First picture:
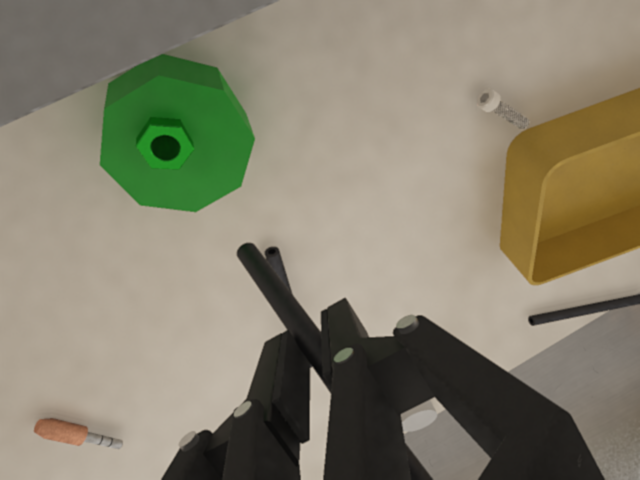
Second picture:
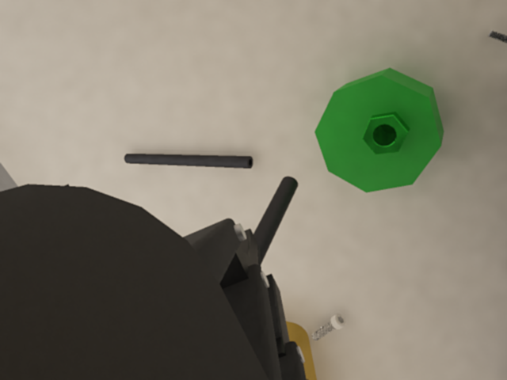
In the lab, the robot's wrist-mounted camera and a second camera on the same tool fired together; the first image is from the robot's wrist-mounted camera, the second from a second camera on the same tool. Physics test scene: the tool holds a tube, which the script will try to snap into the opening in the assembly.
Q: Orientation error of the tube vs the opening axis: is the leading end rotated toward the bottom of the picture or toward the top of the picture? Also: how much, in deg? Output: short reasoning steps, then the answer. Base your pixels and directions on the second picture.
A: Leading end at [289, 183]
30 mm back along its center line: [268, 226]
If it were straight, that would be at [262, 211]
The difference has a component of 14.9 px toward the bottom of the picture
At about 2.04 px/mm, that's 14.9 / 2.04 = 7.3 mm
Its rear end leans asin(7.3 / 30) = 14° that way, so its leading end points toward the top of the picture
Final answer: 14 degrees up

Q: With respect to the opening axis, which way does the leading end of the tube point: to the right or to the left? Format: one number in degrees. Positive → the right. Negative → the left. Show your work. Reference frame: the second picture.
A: Leading end at [289, 183]
30 mm back along its center line: [268, 226]
If it were straight, that would be at [262, 211]
The difference has a component of 5.5 px to the right
At about 2.26 px/mm, that's 5.5 / 2.26 = 2.4 mm
Its rear end leans asin(2.4 / 30) = 5° that way, so its leading end points to the left
Final answer: -5

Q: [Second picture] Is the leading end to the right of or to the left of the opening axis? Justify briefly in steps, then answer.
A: Leading end at [289, 183], opening at [384, 135]
Gap along the axis ≈ 22.9 mm
Pushed straight in, it lands at [306, 166]
Its miss has a component of 72.4 px to the left
Scale that way ≈ 2.06 px/mm
Offset = 72.4 / 2.06 = 35.1 mm
Final answer: Left

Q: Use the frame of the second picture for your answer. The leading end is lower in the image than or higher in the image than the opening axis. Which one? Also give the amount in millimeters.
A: 22.5 mm lower
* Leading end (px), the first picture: [246, 251]
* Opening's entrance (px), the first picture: [165, 148]
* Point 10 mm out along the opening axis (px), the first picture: [166, 162]
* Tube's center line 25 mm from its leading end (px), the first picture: [274, 290]
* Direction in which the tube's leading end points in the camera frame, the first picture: [-0.47, -0.52, 0.71]
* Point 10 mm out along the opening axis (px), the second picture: [380, 142]
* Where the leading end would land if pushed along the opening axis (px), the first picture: [238, 215]
